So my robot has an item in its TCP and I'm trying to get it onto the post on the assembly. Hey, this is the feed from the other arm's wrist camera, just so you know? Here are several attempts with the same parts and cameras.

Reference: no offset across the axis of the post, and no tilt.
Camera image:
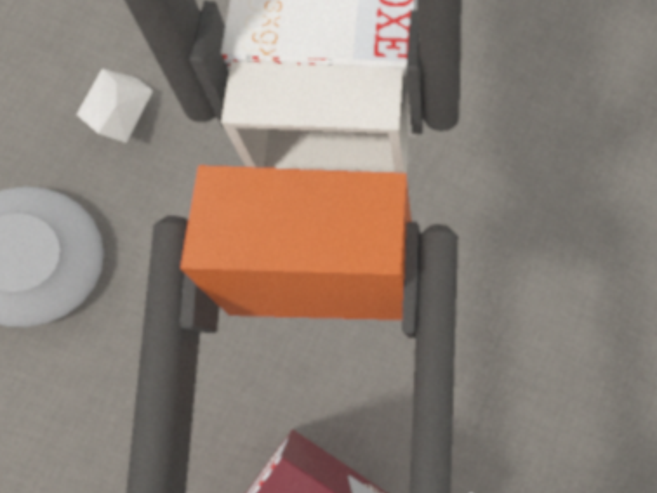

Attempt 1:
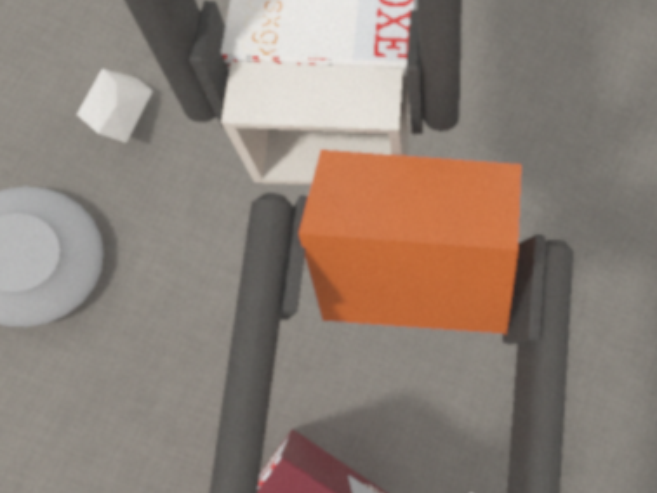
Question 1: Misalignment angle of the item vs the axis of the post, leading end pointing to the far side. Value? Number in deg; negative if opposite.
14

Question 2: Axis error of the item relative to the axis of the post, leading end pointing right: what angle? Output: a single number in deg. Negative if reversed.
5
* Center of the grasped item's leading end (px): (423, 205)
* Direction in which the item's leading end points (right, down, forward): [0.05, -0.82, 0.57]
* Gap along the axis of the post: 9.9 mm

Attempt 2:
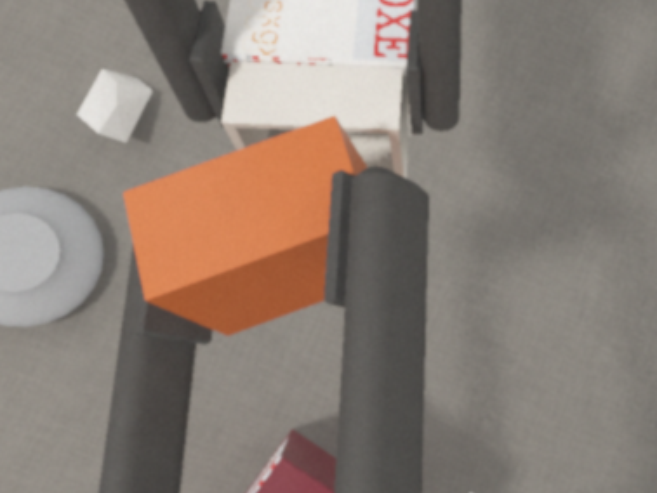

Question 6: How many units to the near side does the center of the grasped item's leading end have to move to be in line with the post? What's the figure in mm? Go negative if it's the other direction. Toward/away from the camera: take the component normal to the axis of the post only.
-8.6

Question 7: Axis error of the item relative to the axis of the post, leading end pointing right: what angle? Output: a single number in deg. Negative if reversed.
-19
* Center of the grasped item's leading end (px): (263, 186)
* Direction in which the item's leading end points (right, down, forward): [-0.33, -0.89, 0.30]
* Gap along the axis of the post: 12.1 mm

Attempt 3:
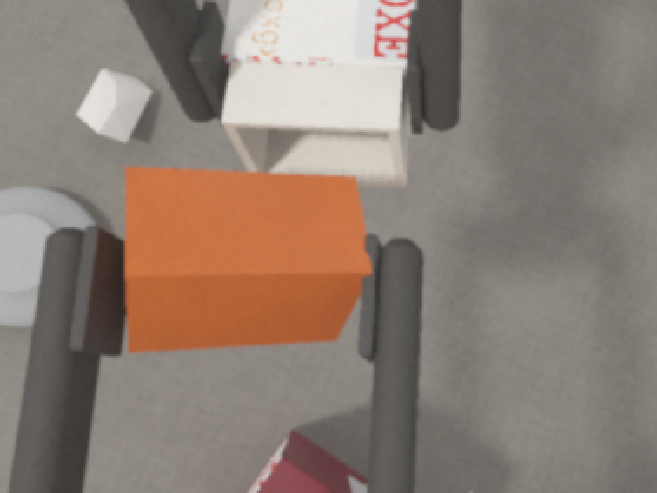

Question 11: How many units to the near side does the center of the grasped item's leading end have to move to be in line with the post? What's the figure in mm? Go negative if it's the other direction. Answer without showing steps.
-4.8

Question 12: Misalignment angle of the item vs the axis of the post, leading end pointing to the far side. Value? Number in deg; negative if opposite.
10

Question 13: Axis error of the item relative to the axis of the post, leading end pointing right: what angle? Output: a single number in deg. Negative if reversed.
-11
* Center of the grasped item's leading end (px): (238, 216)
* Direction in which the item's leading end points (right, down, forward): [-0.22, -0.88, 0.43]
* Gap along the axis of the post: 17.1 mm

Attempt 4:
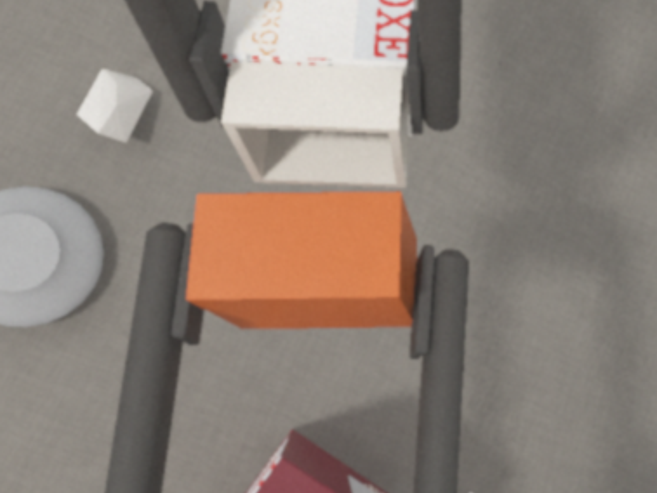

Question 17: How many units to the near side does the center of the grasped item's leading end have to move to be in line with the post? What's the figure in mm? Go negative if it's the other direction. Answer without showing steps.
2.3

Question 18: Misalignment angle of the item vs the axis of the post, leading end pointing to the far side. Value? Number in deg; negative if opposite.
-4

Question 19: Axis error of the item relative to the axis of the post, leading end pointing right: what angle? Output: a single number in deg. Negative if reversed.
-3
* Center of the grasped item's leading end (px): (317, 217)
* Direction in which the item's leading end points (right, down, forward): [-0.01, -0.96, 0.27]
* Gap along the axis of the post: 12.3 mm

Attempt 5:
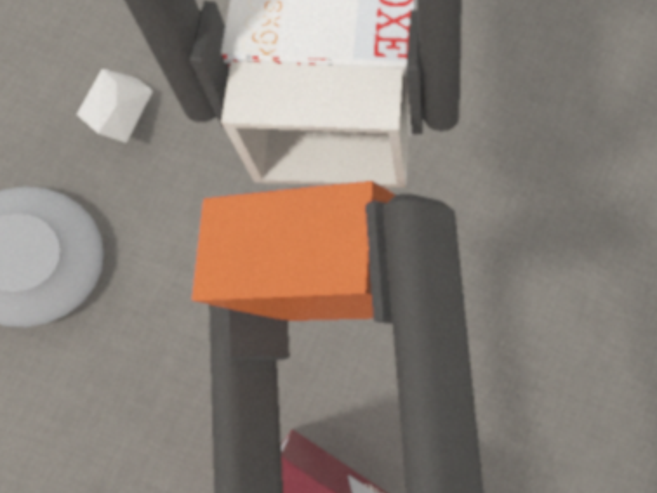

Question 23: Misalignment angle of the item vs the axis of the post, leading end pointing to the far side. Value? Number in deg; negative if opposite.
-8

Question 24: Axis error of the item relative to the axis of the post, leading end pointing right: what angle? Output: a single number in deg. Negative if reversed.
-1
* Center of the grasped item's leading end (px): (329, 210)
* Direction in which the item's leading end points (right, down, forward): [0.03, -0.98, 0.21]
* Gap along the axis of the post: 11.5 mm

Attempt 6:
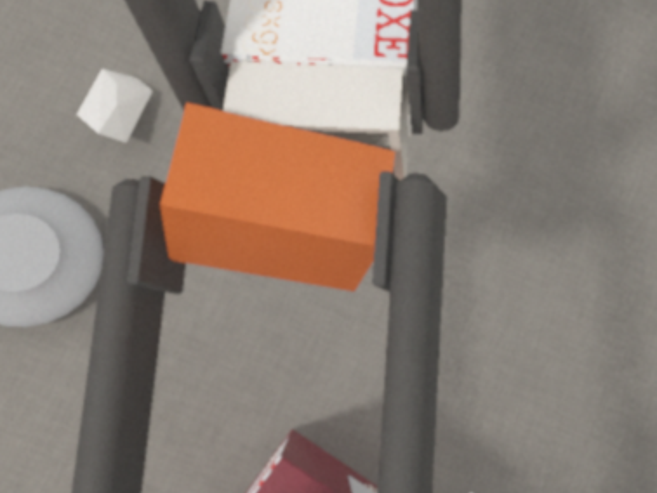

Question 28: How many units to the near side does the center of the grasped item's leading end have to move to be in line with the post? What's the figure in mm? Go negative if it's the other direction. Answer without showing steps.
-1.2

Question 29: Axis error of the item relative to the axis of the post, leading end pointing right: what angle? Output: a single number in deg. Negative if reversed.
3
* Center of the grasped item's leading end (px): (288, 161)
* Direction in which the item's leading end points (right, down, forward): [0.07, -0.93, 0.35]
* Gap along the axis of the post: 2.5 mm

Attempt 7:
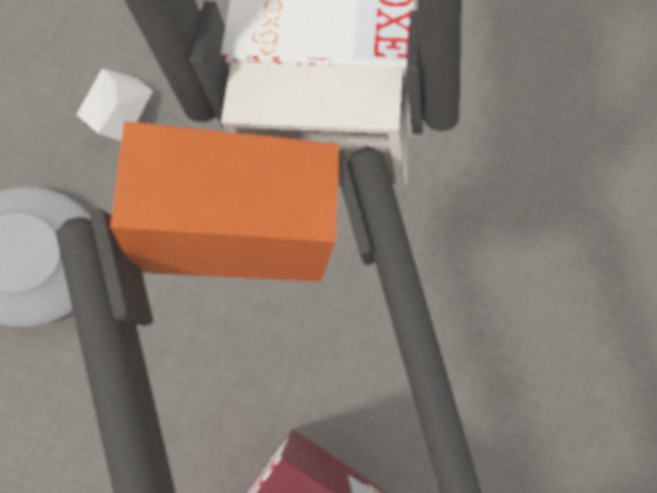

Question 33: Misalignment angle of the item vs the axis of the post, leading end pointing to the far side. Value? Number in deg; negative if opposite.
-3

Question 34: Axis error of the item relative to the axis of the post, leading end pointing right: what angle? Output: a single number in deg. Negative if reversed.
-4
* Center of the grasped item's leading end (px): (237, 163)
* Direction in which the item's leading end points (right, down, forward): [-0.03, -0.96, 0.28]
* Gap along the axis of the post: 2.2 mm
